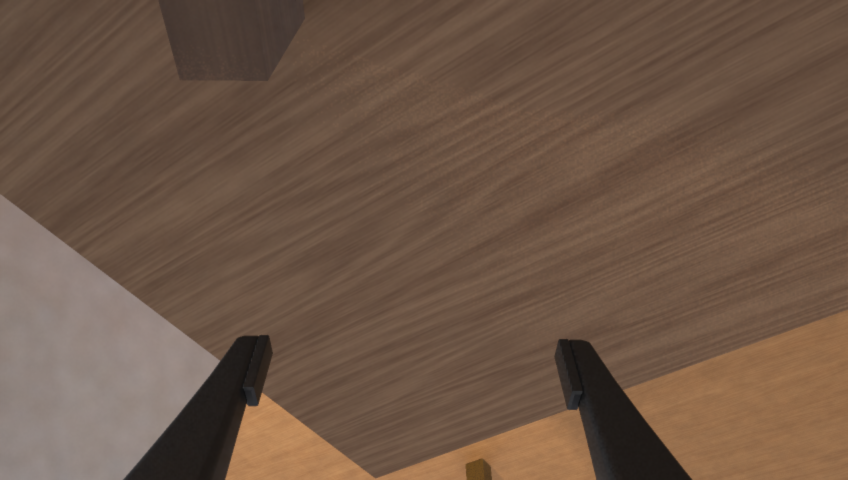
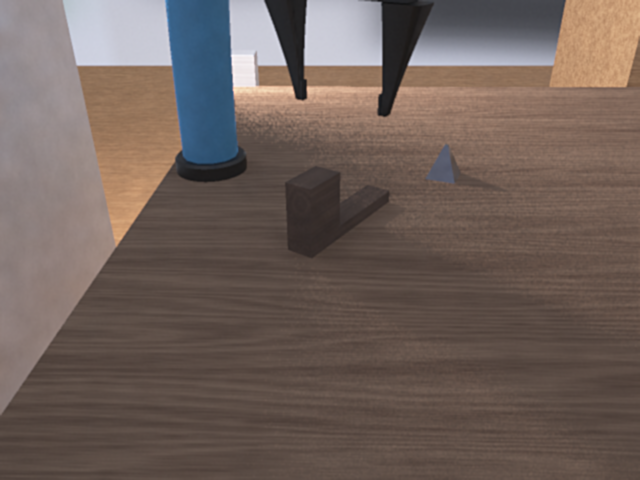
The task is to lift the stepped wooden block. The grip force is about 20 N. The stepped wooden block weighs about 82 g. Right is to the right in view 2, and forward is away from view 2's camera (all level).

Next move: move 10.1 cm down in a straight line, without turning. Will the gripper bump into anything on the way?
No
